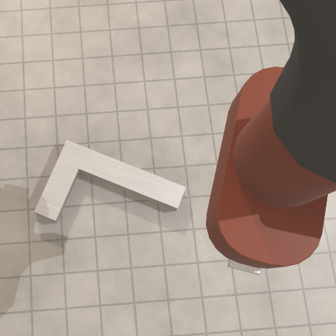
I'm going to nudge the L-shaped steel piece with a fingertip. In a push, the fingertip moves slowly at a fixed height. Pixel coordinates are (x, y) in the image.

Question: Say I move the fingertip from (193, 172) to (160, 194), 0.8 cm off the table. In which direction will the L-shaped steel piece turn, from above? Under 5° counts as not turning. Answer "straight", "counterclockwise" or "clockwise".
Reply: clockwise

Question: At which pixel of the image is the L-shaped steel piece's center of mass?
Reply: (101, 180)

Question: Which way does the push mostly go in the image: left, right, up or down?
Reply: left
